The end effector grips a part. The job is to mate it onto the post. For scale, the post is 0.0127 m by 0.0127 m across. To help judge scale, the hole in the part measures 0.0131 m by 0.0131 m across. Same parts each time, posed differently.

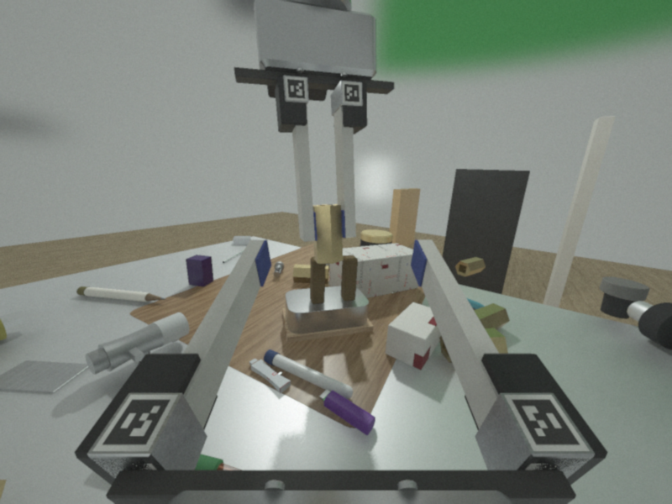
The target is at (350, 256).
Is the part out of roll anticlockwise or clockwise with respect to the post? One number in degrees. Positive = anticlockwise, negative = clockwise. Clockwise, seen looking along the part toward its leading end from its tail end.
1
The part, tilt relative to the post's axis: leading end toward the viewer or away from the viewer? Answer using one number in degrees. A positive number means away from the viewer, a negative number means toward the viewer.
-4
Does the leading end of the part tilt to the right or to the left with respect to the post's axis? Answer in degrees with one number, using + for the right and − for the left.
5

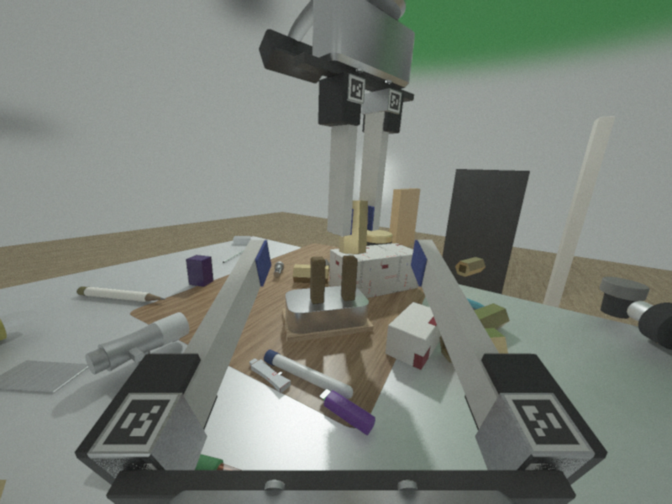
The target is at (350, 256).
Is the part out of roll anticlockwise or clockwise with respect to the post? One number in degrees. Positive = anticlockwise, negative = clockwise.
3
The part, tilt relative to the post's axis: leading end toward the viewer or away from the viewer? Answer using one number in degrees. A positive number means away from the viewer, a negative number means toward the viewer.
-8
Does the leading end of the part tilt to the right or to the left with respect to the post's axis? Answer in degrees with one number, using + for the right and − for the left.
2

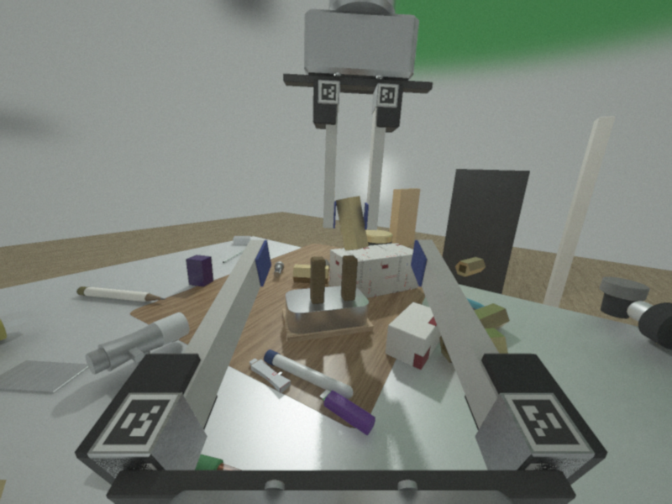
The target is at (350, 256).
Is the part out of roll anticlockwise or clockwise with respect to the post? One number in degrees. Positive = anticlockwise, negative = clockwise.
-13
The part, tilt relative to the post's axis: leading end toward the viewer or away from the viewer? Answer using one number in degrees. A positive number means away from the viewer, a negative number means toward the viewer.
-6
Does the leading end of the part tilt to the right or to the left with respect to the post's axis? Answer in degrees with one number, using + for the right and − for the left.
14

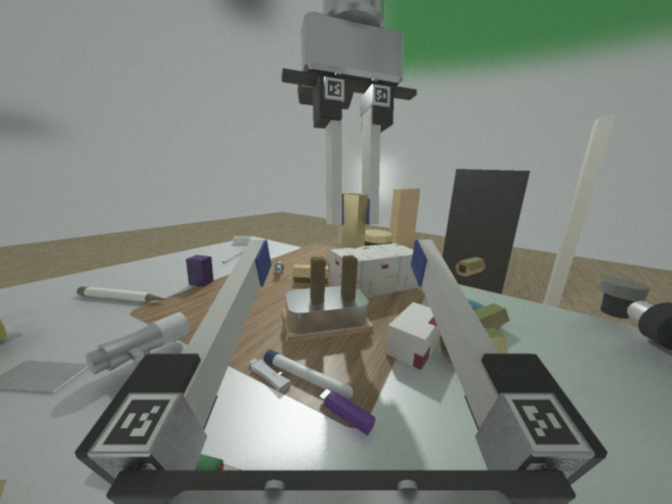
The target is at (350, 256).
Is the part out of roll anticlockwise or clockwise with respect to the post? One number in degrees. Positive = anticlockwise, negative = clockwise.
0
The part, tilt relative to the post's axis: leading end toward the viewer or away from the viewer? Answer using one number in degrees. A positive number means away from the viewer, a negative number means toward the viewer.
0
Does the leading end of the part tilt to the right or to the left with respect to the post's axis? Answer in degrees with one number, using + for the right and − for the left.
0

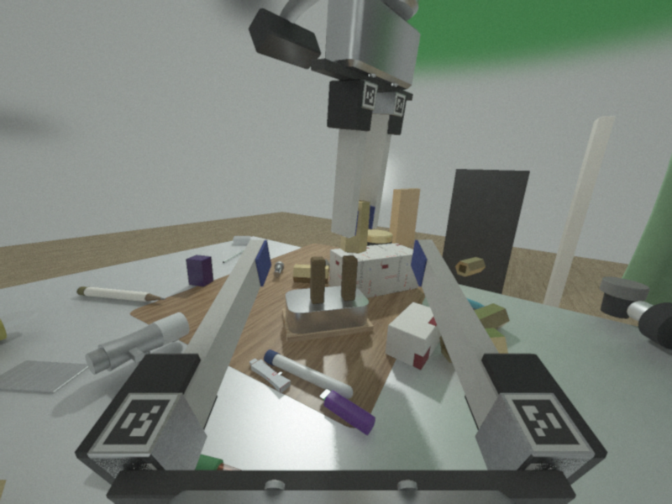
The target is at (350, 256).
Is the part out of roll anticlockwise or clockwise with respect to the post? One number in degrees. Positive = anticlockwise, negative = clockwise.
3
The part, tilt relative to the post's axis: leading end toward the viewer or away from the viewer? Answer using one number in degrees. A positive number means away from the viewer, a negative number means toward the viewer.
0
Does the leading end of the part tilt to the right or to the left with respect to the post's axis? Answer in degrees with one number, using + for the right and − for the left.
0

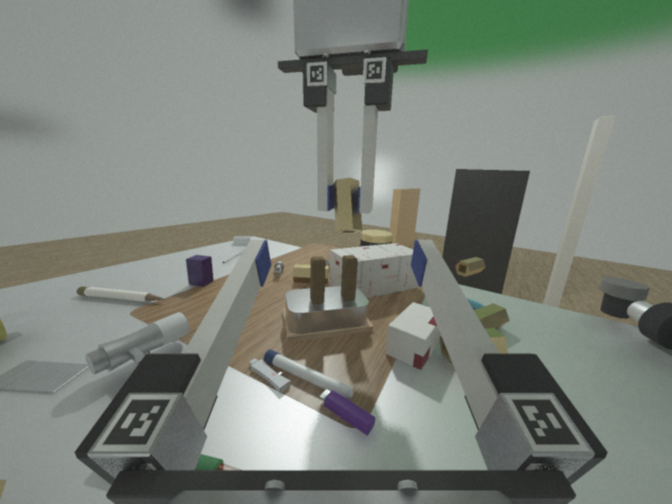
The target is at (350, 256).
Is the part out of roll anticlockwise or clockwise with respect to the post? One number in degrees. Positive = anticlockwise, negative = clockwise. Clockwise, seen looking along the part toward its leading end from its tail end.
-2
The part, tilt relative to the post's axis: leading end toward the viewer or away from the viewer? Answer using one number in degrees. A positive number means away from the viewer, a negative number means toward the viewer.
-20
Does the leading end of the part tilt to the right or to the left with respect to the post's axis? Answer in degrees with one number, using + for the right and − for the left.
7
